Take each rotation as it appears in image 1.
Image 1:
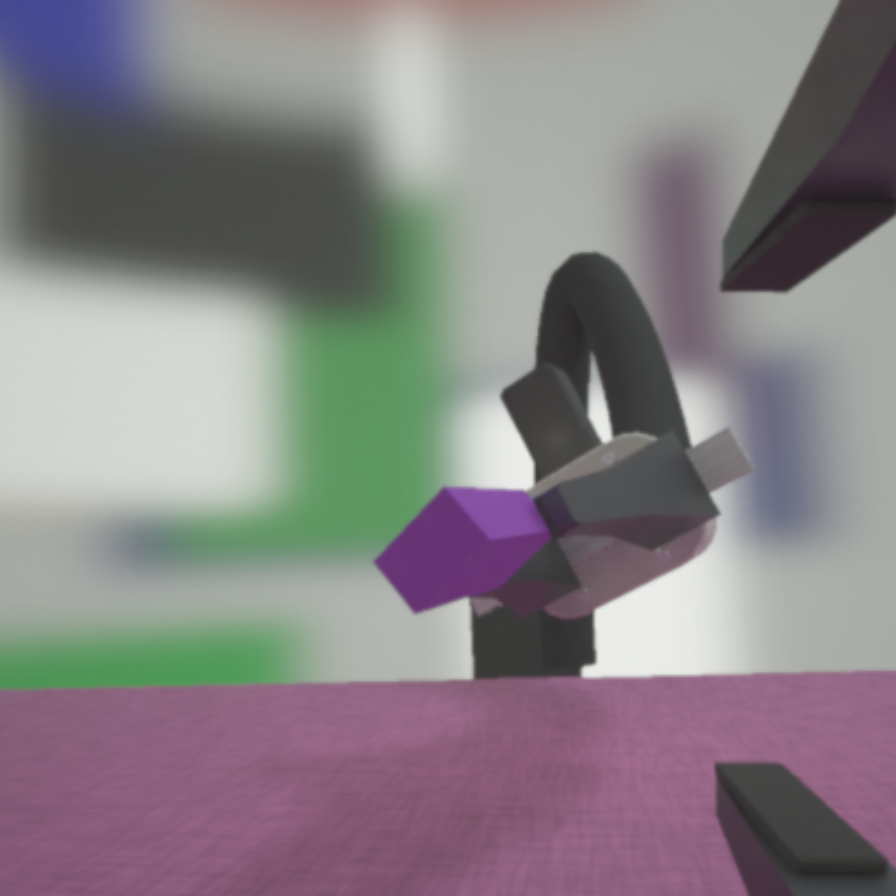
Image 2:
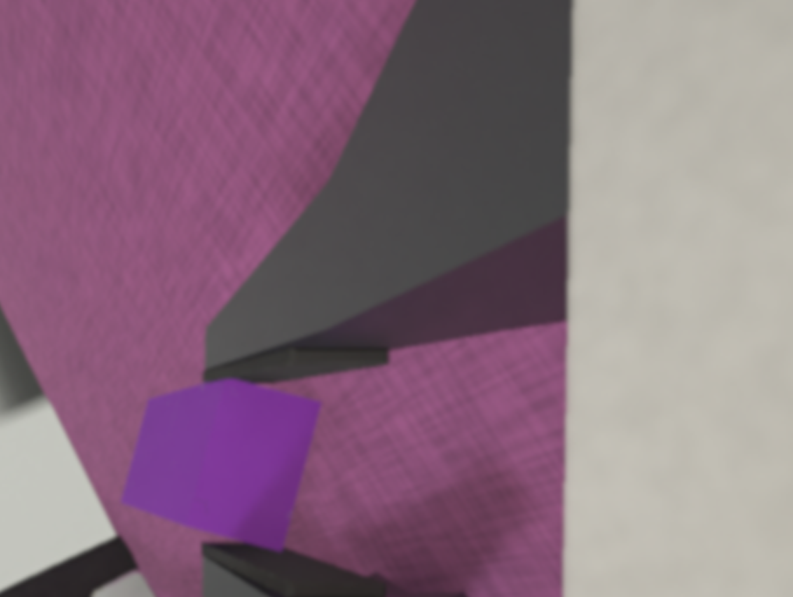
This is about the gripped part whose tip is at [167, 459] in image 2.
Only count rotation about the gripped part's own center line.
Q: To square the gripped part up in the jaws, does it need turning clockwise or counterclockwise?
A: Clockwise
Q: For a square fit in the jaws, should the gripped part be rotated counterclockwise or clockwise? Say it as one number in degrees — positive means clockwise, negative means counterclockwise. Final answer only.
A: 14
